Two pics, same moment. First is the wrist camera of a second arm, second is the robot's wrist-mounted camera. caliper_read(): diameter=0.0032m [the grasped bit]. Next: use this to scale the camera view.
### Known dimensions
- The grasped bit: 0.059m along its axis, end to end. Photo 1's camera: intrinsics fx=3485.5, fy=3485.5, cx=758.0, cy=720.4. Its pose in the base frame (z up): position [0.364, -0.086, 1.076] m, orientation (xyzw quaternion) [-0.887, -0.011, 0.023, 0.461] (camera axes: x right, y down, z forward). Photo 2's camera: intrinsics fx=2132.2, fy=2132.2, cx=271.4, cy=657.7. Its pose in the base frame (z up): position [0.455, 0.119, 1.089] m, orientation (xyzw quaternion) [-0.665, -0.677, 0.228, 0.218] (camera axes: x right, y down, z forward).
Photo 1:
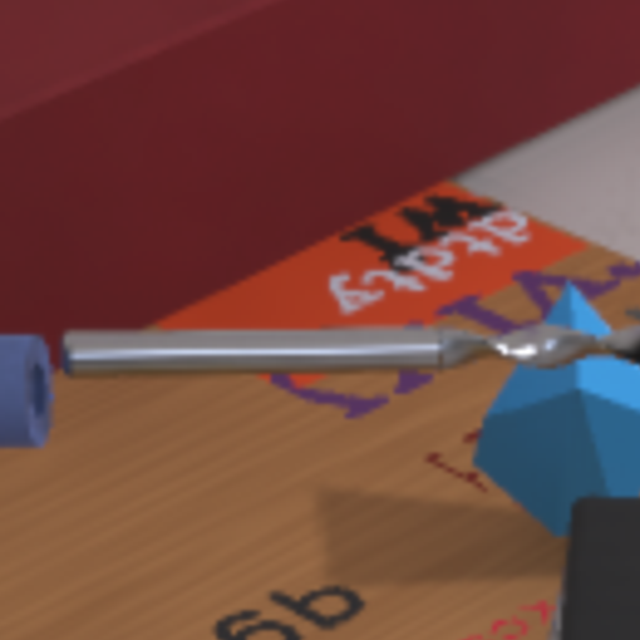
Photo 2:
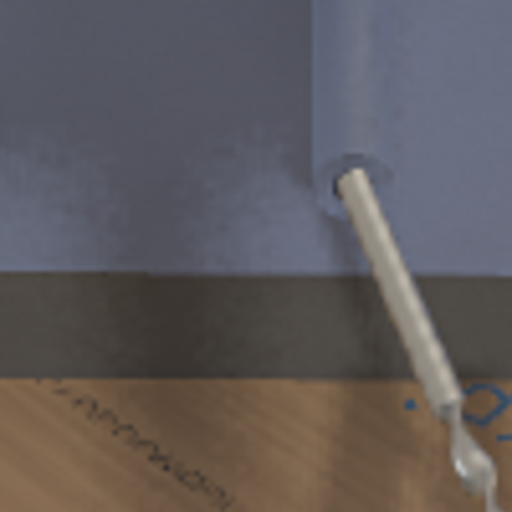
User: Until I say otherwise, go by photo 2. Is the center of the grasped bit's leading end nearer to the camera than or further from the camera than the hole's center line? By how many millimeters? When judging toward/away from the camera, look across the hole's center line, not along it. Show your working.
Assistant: Photo 2: leading end at (351, 179), hole at (353, 187)
Photo 1: leading end at (63, 355), hole at (38, 390)
Let g be the gap along the axis, d the offset away from photo 2's camera, and s the offset to the right in photo 2
s ≈ -0.1 mm
In photo 2 it looks -0.7 mm out along the axis: 0.65 g + 0.76 d = -0.7
In photo 1 it looks 1.7 mm out along the axis: 0.97 g + 0.13 d + 0.21 s = 1.7
Solving: g = 2.1 mm, d = -2.8 mm
=> Nearer, 2.8 mm
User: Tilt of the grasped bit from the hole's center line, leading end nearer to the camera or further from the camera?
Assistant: Nearer
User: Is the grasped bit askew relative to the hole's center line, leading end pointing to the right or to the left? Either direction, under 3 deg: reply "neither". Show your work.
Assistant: Leading end at (351, 179)
30 mm back along its center line: (465, 446)
If it were straight, that would be at (353, 422)
The difference has a component of 114.4 px to the right
At about 12.03 px/mm, that's 114.4 / 12.03 = 9.5 mm
Its tail end leans asin(9.5 / 30) = 18° that way, so its leading end points to the left
=> Left
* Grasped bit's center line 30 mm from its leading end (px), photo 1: (488, 348)
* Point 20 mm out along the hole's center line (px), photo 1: (325, 388)
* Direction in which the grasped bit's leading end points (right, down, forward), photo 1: [-0.95, 0.05, -0.31]
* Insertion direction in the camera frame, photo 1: [-1.00, 0.00, 0.05]
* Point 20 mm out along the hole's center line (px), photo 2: (354, 341)
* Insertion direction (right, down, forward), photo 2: [0.02, -0.80, 0.60]
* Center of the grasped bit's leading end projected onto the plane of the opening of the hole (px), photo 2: (351, 163)
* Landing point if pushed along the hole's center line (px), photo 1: (31, 356)
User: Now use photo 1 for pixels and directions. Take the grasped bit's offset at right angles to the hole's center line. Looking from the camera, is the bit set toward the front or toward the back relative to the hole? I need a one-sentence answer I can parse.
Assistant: It is set toward the front.
